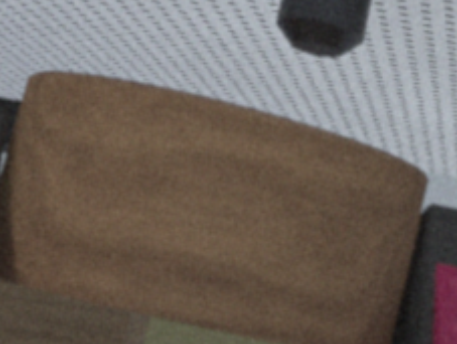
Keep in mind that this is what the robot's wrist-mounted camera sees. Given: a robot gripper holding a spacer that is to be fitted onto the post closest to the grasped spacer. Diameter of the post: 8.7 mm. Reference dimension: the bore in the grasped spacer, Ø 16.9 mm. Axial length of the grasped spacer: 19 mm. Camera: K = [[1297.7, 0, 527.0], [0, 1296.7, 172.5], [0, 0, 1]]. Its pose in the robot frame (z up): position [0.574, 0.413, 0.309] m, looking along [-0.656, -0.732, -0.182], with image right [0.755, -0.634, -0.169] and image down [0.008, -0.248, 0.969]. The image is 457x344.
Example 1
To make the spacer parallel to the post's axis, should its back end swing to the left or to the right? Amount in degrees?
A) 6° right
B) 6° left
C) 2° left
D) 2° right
D

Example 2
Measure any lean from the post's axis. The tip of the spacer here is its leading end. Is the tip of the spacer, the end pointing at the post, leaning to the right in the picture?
Yes

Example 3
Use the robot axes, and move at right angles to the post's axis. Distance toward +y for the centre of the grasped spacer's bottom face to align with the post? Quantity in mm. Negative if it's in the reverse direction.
-2.9

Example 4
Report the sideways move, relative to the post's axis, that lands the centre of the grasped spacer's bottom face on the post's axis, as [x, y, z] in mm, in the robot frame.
[6.2, -2.9, 0.0]

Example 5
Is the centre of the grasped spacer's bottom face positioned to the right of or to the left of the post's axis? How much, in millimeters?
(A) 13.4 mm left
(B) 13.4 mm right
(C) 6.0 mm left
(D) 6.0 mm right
C

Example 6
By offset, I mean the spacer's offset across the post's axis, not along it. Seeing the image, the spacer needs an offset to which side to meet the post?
The right

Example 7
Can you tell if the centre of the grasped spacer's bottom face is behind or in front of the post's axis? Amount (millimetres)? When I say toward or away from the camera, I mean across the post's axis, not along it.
3.3 mm behind

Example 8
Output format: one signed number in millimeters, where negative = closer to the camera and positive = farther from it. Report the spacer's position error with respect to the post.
3.3
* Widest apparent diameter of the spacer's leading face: 413 px
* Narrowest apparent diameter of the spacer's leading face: 48 px

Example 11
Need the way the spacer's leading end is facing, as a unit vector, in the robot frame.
[0.07, 0.00, -1.00]
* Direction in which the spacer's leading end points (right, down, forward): [0.22, -0.97, 0.14]
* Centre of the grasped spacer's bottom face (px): (235, 131)

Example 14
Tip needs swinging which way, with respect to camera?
Away from the camera.

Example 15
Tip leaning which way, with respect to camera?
Toward the camera.
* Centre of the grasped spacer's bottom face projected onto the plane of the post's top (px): (254, 43)
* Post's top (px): (316, 49)
